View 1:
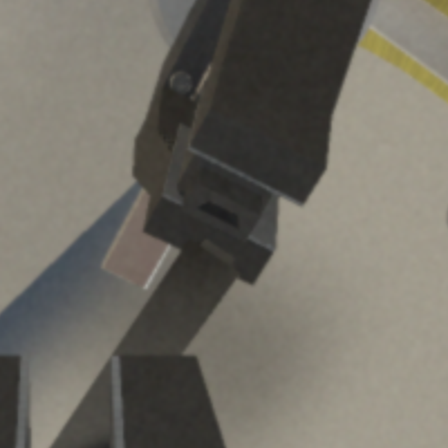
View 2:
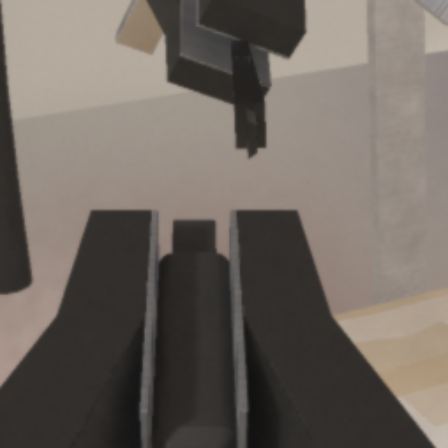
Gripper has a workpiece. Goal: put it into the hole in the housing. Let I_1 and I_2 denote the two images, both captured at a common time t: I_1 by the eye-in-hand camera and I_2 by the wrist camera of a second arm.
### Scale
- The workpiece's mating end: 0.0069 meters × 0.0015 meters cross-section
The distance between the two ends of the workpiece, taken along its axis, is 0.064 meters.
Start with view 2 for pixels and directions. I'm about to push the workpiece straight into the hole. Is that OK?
No. Swing the workpiece's tail end 12° towards the camera, pivoting on its tip. Roll it 3° counterclockwise, as seen from its tail end. Shift the workpiece 9.1 mm left and 3.6 mm towards the camera. Then guide it straight in.

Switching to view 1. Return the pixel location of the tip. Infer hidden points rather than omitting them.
(217, 252)

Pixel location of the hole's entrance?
(220, 214)

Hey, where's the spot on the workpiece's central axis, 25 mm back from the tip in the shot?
(165, 327)

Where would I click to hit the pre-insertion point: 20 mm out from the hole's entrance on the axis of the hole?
(211, 272)

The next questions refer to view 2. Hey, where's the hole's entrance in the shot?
(194, 253)

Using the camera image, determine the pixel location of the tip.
(252, 140)

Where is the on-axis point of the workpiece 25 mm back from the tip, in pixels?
(245, 92)

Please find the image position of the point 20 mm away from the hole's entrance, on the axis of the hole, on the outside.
(194, 169)

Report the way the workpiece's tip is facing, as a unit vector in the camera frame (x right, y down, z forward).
[0.00, 0.42, -0.91]

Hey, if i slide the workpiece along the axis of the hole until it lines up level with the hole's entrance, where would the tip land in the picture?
(264, 271)

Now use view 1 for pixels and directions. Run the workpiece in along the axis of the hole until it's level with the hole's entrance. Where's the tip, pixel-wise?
(231, 157)

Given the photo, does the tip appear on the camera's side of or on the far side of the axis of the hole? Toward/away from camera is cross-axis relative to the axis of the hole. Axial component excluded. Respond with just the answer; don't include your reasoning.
Camera's side

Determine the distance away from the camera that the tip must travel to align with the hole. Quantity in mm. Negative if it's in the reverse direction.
+9.8

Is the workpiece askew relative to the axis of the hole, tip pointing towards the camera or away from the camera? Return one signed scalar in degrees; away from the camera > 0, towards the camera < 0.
+4
